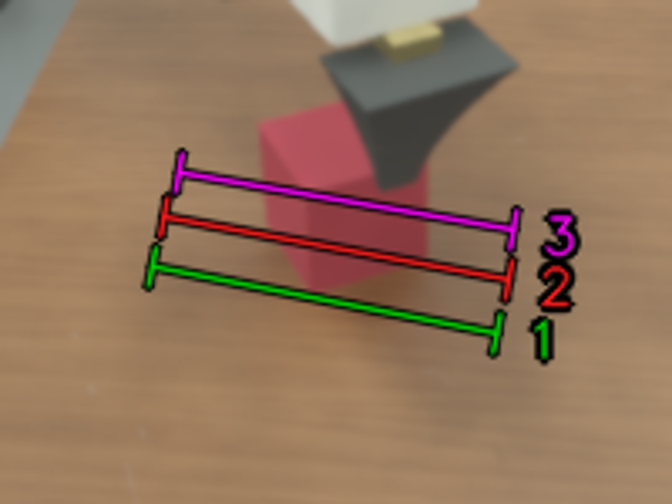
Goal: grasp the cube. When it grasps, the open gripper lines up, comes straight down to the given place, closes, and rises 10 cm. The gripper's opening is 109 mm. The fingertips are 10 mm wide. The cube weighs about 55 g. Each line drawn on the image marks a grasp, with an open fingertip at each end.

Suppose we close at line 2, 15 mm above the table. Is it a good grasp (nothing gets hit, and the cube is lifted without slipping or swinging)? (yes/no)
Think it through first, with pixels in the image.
Open fingertips: (164, 216) and (508, 279)
Way in: clear.
The fingers overlap it by 24 mm from their tips.
They meet a corner or a slope.
That's too steep for friction to hold.
Answer: no
